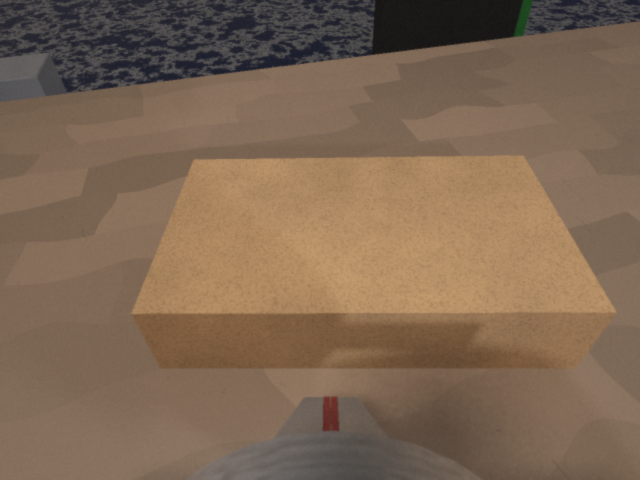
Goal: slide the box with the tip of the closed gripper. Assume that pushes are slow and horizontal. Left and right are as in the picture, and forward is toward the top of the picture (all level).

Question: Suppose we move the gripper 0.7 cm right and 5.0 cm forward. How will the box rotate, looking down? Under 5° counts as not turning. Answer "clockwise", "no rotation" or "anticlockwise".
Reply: no rotation

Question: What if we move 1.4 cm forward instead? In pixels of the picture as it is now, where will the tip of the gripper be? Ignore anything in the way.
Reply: (329, 361)
